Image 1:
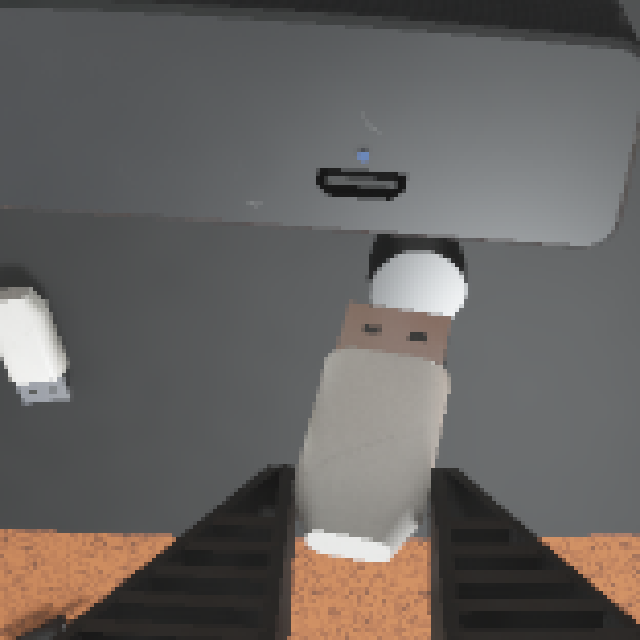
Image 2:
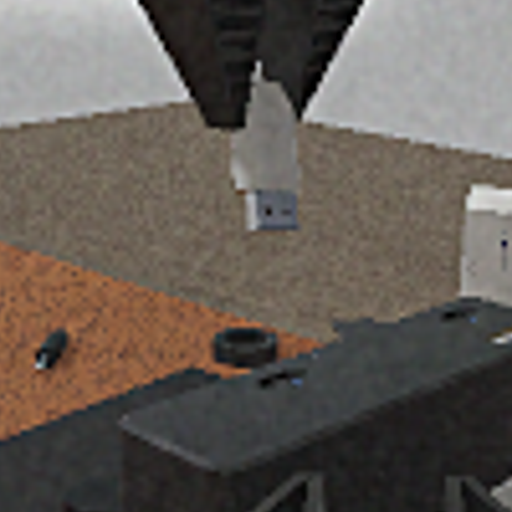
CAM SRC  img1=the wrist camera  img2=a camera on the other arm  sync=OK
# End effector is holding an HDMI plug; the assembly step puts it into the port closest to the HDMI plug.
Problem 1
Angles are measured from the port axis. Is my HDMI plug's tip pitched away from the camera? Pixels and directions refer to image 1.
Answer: No.
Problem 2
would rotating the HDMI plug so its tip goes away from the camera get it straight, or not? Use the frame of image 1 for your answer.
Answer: yes
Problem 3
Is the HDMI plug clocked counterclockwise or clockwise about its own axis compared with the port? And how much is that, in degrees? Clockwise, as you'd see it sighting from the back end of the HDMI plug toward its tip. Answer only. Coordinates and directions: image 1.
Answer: 4 deg counterclockwise
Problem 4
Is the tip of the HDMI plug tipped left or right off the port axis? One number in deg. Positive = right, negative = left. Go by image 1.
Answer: 11
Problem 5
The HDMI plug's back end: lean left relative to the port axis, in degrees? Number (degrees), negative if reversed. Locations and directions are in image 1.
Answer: 11
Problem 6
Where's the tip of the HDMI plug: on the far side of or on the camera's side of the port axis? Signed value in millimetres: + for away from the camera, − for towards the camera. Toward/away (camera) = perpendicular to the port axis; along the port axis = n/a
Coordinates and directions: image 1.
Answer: -0.8
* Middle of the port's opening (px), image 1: (361, 184)
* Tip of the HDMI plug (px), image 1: (400, 317)
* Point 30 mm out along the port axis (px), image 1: (358, 287)
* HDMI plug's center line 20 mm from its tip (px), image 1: (371, 443)
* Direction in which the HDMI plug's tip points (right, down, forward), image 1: [0.20, -0.76, 0.62]
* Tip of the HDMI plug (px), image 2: (271, 231)
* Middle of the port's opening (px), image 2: (280, 378)
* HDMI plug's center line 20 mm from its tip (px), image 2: (264, 145)
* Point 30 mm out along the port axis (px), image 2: (284, 260)
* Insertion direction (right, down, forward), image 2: [-0.05, 0.96, 0.27]
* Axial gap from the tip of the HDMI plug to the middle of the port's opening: 38.4 mm
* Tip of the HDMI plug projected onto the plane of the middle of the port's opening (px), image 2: (267, 385)
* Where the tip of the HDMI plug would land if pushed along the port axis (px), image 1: (396, 180)
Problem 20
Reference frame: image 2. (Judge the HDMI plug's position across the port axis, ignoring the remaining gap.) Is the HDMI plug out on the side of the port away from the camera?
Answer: No
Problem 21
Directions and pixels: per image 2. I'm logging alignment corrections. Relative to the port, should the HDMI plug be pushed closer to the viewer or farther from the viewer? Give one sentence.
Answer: It should be pushed farther from the viewer.
